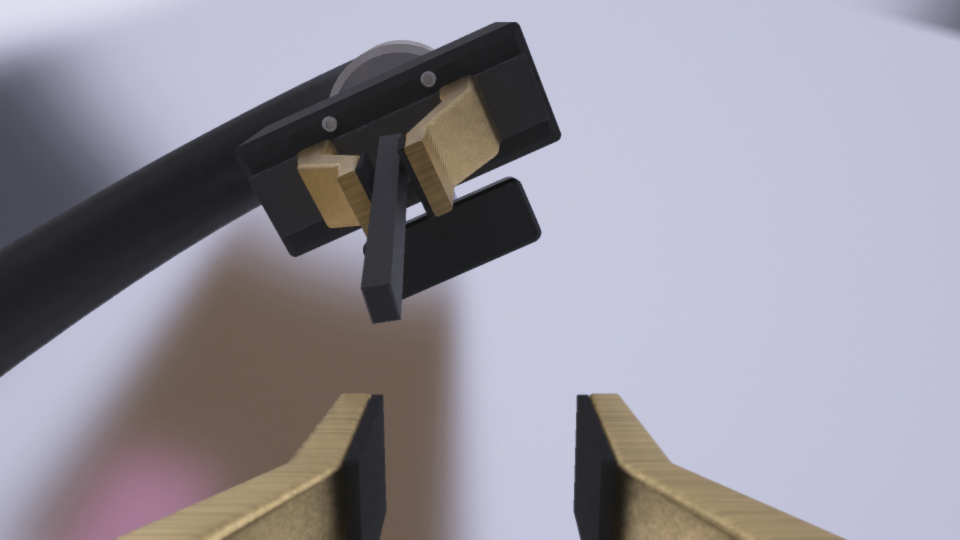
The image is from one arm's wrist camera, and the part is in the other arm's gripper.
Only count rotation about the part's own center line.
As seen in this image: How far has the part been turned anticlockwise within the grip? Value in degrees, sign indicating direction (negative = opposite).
-13
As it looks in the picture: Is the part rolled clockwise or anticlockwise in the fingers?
clockwise
